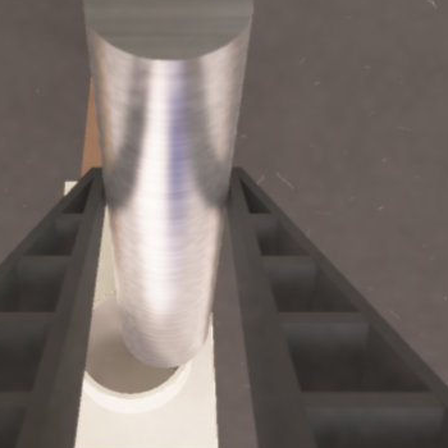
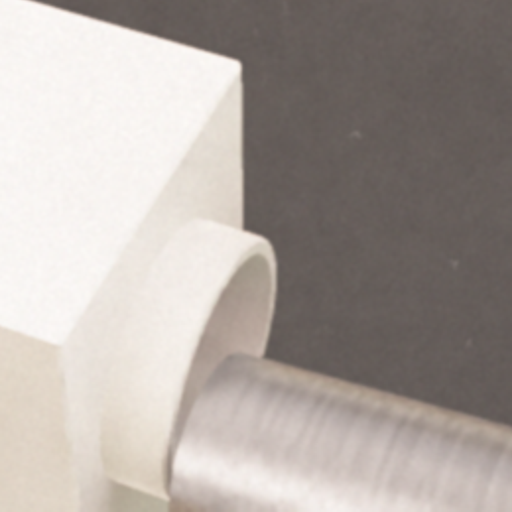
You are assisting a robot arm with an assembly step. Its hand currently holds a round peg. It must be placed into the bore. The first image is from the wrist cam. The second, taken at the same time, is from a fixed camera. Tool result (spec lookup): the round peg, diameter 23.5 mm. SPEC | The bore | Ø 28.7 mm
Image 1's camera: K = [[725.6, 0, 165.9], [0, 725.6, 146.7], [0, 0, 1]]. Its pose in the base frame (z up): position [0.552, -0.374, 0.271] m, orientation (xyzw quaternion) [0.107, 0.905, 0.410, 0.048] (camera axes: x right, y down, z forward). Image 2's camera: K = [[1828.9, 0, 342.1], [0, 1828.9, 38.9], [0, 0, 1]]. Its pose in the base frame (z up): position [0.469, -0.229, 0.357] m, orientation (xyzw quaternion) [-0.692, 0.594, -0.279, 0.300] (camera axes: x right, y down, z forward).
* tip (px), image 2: x=214, y=451
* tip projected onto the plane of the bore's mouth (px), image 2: x=194, y=444
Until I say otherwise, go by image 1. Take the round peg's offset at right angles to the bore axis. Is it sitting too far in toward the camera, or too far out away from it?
Too far out away from it
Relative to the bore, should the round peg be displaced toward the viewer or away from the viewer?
Toward the viewer
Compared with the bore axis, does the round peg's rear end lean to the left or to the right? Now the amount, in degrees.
right, 0.1°
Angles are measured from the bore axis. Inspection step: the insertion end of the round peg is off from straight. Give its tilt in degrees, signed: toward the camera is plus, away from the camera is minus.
-5.2°
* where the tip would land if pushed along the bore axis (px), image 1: x=164, y=329
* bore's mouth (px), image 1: x=132, y=341
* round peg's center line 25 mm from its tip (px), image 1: x=165, y=283
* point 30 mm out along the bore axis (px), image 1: x=127, y=282
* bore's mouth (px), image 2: x=224, y=369
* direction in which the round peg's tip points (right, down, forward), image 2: [-0.93, -0.20, 0.32]
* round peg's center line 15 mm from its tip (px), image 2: x=333, y=486
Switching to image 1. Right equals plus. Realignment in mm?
-8.9 mm
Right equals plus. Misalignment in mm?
8.9 mm
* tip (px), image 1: x=164, y=324
